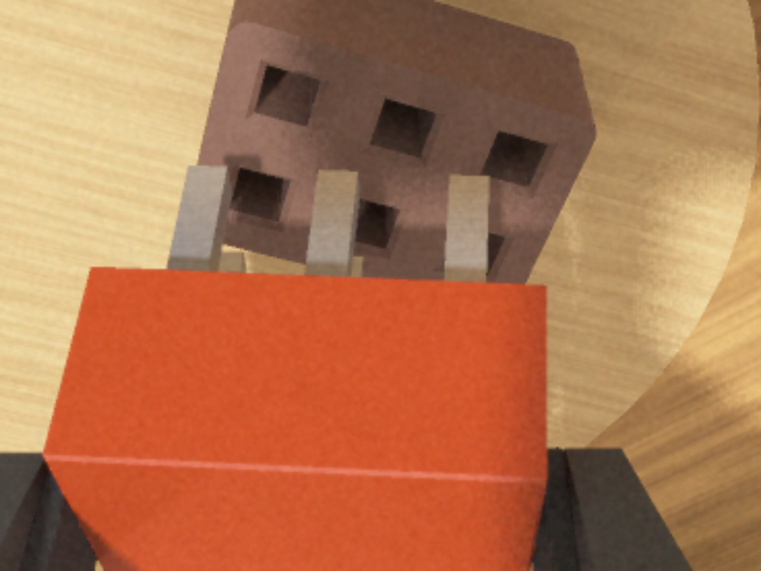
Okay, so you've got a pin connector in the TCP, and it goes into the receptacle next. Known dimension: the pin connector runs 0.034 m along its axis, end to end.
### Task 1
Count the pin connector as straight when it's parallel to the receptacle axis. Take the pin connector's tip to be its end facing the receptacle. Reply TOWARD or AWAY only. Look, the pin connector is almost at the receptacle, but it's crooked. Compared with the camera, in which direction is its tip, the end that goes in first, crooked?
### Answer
TOWARD

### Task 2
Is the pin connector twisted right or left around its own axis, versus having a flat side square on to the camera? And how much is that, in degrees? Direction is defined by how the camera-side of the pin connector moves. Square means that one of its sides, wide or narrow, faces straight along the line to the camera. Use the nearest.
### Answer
left, 7.5 degrees

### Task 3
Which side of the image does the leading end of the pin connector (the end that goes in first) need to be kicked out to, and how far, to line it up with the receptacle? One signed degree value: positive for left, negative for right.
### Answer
3.6°

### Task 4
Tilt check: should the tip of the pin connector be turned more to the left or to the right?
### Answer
left

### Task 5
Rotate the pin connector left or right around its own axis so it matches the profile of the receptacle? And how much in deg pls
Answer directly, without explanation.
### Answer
right, 18.1 degrees

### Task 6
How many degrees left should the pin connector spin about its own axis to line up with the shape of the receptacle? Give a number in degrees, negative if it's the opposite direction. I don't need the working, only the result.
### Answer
-18.1

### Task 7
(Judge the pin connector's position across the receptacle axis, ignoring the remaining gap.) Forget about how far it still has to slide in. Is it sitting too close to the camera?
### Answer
Yes

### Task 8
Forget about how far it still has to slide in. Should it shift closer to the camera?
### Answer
No
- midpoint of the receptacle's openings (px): [385, 181]
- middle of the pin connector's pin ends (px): [342, 227]
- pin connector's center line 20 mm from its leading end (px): [322, 401]
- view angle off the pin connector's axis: 49.3 degrees
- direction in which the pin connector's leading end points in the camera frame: [0.06, -0.84, 0.54]
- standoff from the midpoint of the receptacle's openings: 10.2 mm
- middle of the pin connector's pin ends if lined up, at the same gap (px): [385, 239]
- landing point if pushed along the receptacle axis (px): [345, 170]
